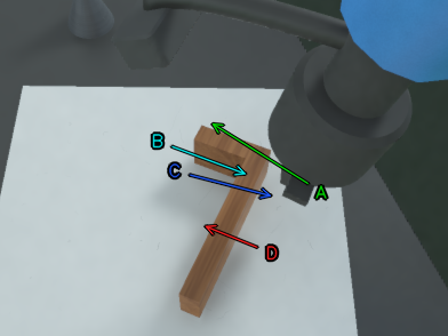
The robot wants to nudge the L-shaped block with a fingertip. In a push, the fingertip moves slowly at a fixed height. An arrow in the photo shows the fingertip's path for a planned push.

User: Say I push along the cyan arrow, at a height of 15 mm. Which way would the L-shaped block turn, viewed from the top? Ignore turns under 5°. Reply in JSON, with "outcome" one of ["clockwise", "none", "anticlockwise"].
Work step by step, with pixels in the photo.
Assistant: The push goes from [172, 146] to [244, 173].
In the photo, it goes mostly right.
The center of mass is at [226, 208].
The push's line passes above the center of mass.
Pushing right, above the center of mass, turns it clockwise.
Answer: {"outcome": "clockwise"}
